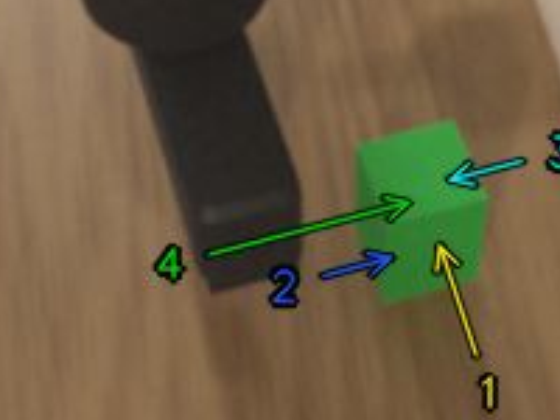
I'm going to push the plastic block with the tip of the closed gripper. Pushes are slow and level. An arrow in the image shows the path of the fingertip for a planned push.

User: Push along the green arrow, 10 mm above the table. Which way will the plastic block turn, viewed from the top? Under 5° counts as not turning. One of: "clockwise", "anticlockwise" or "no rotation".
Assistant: clockwise

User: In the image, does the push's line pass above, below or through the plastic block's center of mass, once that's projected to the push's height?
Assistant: Above it

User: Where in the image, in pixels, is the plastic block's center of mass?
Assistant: (418, 213)

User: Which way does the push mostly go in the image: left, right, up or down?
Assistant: right
